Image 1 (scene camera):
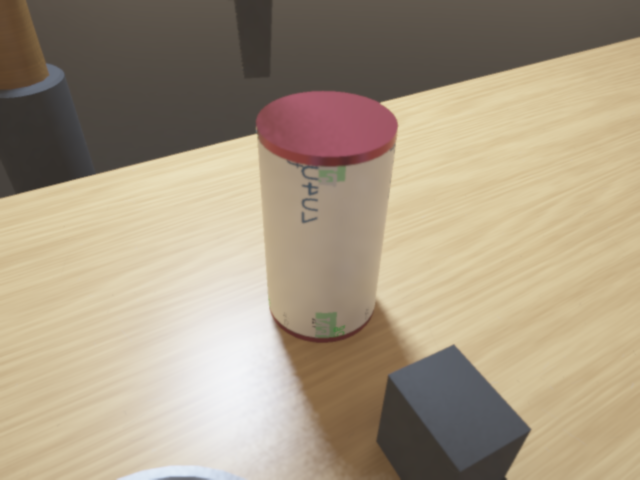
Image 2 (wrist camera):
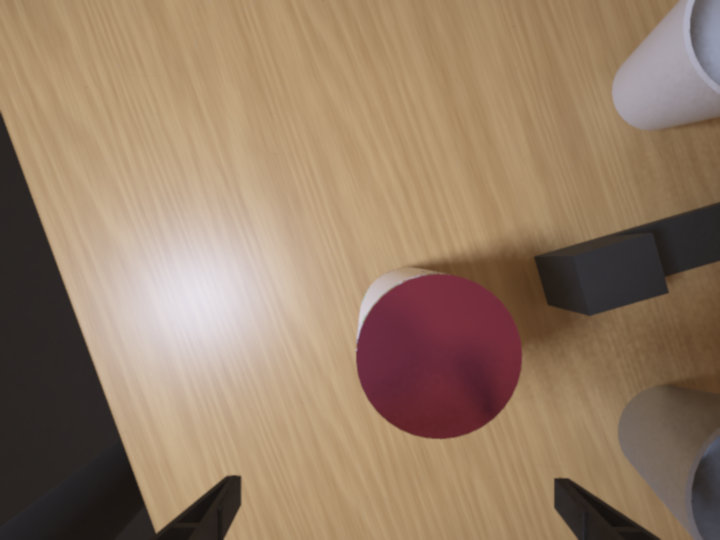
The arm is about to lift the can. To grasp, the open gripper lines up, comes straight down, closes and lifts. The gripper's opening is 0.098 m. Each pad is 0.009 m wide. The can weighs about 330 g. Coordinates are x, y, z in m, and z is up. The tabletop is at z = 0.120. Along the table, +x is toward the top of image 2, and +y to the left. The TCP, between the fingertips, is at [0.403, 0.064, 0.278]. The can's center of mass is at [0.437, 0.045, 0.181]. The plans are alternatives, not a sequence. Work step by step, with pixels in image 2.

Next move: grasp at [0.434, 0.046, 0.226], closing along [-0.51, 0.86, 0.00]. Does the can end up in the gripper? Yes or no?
Open fingertips: [334, 412] and [528, 298]
Their height above the table: 0.106 m
Way in: clear.
The fingers overlap it by 0.016 m from their tips.
Width at the pads: 0.066 m
Once gripped, the pads press on it head-on.
Weight: about 330 g
Center of mass: [419, 330], 0.003 m horizontally from the middle of where it's gripped
The pads can hold that.
Answer: Yes

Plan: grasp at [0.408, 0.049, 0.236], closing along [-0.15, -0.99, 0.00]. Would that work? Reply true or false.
Open fingertips: [308, 406] and [543, 443]
Their height above the table: 0.116 m
Way in: clear.
The fingers overlap it by 0.006 m from their tips.
They meet a corner or a slope.
That's too steep for friction to hold.
Answer: false

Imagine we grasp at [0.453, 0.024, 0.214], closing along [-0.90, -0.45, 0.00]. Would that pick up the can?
Open fingertips: [427, 213] and [521, 403]
Their height above the table: 0.094 m
Way in: clear.
The fingers overlap it by 0.028 m from their tips.
They meet a corner or a slope.
That's too steep for friction to hold.
Answer: No.

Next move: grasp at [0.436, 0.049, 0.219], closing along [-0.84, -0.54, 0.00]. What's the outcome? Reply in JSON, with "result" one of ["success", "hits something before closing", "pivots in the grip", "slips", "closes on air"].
Open fingertips: [362, 255] and [478, 438]
Their height above the table: 0.099 m
Way in: clear.
The fingers overlap it by 0.023 m from their tips.
Width at the pads: 0.065 m
Once gripped, the pads press on it head-on.
Weight: about 330 g
Center of mass: [419, 330], 0.004 m horizontally from the middle of where it's gripped
The pads can hold that.
Answer: {"result": "success"}

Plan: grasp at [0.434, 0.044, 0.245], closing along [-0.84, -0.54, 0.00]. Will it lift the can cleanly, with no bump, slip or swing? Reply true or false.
Open fingertips: [374, 261] and [508, 472]
Their height above the table: 0.125 m
Way in: clear.
Between the pads: nothing. They close 0.003 m short of it.
Answer: false
